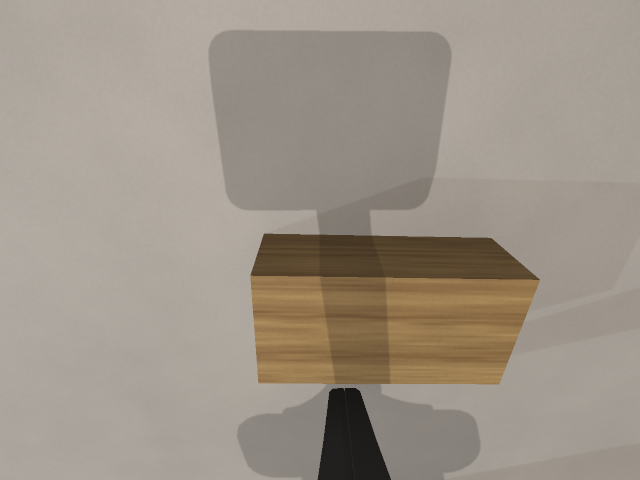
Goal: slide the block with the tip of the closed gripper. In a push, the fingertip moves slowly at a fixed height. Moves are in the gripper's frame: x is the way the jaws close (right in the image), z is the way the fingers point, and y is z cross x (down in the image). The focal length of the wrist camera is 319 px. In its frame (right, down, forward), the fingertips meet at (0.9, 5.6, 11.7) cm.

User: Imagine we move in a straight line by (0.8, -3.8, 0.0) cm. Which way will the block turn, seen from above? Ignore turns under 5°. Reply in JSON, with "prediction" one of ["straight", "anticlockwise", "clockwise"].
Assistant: {"prediction": "straight"}
